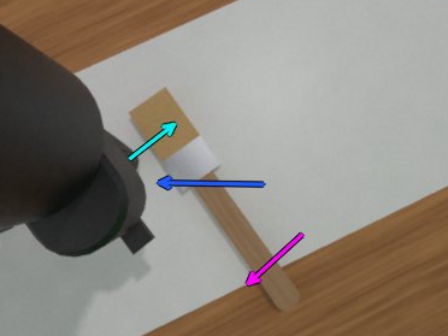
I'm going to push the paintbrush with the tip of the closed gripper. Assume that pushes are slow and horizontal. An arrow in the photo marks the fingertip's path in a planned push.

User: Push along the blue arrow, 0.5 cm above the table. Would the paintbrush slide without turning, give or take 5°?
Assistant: Yes.
